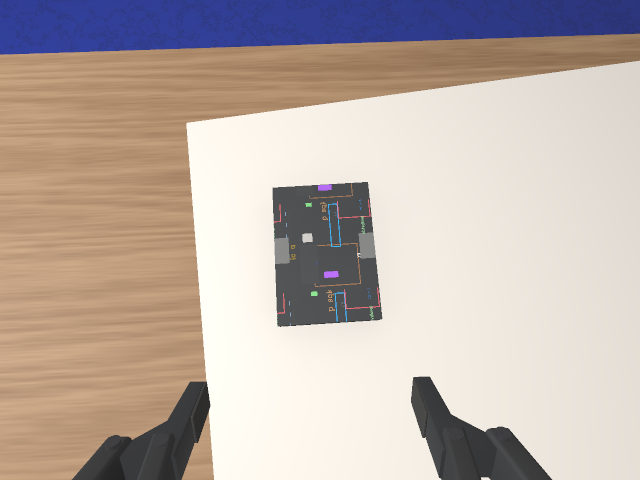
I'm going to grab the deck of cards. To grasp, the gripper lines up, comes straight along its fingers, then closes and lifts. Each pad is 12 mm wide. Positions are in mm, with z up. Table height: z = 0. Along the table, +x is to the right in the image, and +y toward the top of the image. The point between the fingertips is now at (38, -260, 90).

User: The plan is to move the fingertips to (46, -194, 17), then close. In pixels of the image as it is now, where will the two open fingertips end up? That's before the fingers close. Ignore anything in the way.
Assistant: (262, 264) and (390, 261)

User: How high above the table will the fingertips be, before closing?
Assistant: 17 mm

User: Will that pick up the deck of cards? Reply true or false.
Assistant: true

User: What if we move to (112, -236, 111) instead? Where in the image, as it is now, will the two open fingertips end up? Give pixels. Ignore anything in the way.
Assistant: (400, 329) and (623, 325)

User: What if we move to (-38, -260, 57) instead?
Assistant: (71, 383) and (239, 379)

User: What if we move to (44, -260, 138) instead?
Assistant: (181, 420) and (475, 413)
